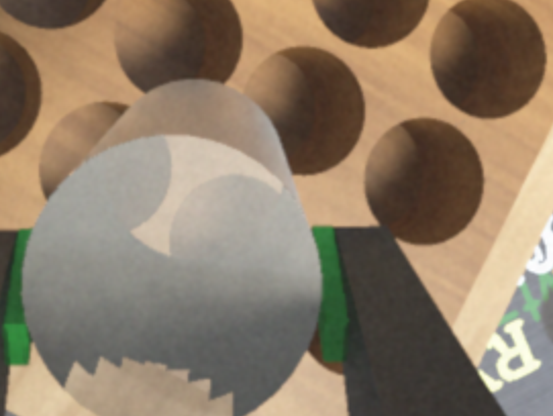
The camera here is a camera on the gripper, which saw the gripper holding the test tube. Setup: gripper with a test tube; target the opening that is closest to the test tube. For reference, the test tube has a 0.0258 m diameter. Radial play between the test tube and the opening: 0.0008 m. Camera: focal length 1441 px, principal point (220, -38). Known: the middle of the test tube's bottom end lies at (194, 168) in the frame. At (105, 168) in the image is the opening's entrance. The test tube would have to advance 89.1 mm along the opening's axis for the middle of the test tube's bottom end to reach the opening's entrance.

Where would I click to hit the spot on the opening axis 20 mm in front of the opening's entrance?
(120, 174)
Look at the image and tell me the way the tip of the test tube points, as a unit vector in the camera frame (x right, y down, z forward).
[0.01, 0.02, 1.00]
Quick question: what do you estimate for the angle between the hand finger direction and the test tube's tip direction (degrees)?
27°
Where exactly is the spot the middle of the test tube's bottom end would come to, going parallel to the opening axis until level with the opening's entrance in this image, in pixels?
(106, 145)
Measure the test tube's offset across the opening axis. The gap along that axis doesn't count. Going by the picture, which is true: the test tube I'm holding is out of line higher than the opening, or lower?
higher
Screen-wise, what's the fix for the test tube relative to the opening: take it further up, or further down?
Take it further down on the screen.
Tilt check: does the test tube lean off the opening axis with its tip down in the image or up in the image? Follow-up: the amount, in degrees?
Up, 4°
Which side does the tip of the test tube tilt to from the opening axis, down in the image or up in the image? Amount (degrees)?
Up, 4°
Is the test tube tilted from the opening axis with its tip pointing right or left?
Right
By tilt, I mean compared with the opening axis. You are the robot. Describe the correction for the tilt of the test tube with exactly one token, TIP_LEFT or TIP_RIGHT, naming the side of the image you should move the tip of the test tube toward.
TIP_LEFT
